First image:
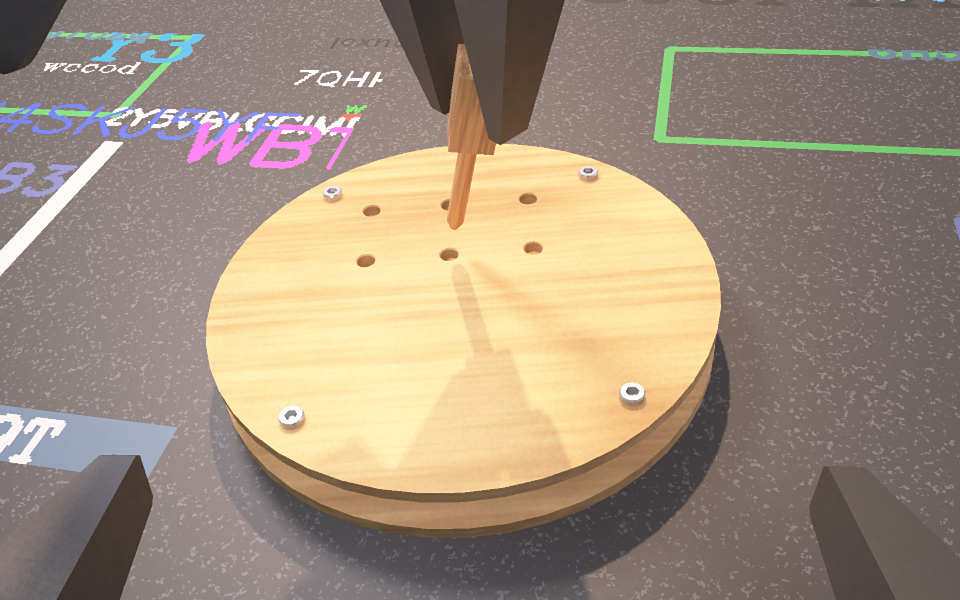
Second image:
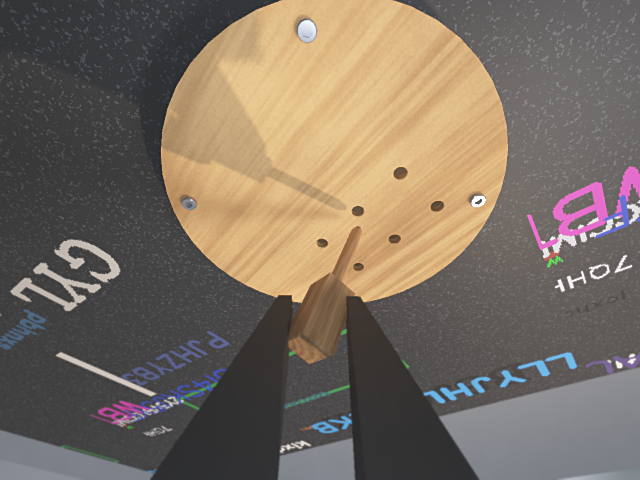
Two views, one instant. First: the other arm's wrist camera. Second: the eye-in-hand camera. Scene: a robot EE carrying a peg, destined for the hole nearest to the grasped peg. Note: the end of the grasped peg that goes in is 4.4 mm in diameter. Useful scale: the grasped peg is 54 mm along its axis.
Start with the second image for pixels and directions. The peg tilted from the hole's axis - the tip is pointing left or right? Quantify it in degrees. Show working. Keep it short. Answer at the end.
Tip at [358, 228]
50 mm back along its center line: [311, 337]
If it were straight, that would be at [374, 347]
The difference has a component of 61.0 px left
At about 3.85 px/mm, that's 61.0 / 3.85 = 15.8 mm
Its rear end leans asin(15.8 / 50) = 18° that way, so its tip points right
Answer: right, 18 degrees

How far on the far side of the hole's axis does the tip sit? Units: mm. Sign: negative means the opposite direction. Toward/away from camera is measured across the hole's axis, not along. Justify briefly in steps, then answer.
The second image: tip at [358, 228], hole at [357, 211]
The first image: tip at [454, 226], hole at [449, 254]
Let g be the gap along the axis, d the offset away from the second image's camera, and s the offset to the right in the second image
s ≈ -0.6 mm
In the second image it looks 6.4 mm out along the axis: 0.57 g + 0.82 d = 6.4
In the first image it looks 2.2 mm across the axis (right is positive): 0.7 d - 0.72 s = 2.2
Solving: g = 7.6 mm, d = 2.5 mm
Answer: 2.5

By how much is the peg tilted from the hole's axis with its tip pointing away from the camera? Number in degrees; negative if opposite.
4

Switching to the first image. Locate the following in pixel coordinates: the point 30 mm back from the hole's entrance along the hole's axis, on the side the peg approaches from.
[435, 155]

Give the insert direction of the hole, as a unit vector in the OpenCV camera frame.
[0.08, 0.73, 0.68]

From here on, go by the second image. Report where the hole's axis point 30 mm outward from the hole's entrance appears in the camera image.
[365, 264]

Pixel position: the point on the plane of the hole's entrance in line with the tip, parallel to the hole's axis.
[356, 216]

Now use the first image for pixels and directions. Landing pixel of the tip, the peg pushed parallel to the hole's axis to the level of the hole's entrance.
[457, 249]
